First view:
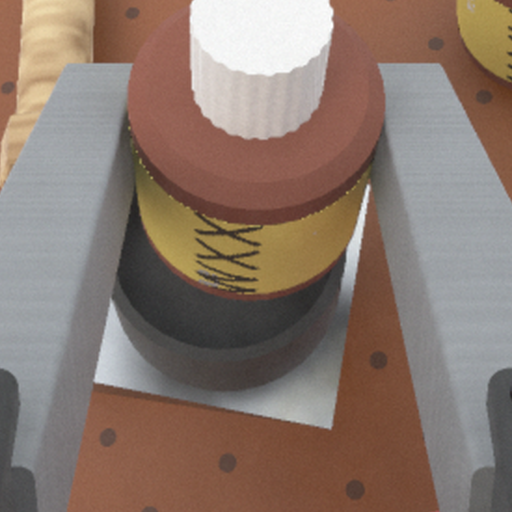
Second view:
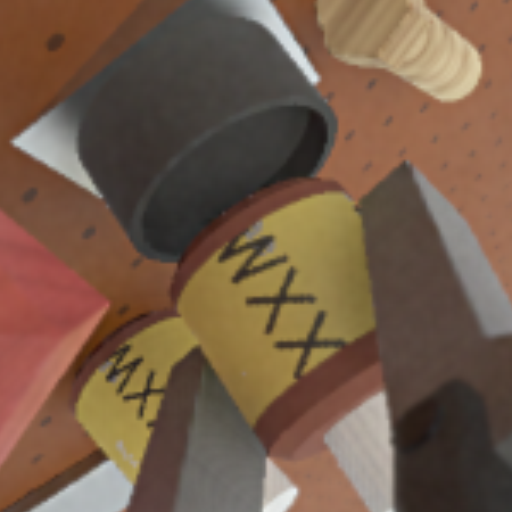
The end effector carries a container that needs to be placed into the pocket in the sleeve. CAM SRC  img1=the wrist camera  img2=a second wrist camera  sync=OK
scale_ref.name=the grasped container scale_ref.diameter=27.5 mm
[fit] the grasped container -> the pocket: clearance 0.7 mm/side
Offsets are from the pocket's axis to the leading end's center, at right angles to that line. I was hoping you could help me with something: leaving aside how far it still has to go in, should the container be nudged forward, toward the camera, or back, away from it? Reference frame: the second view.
forward
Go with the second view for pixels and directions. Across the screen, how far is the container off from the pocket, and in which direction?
2 mm to the left
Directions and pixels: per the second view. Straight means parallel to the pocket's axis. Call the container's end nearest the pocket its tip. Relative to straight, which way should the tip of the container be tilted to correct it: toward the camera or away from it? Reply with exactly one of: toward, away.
away
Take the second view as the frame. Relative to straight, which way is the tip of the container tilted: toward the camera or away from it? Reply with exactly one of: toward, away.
toward
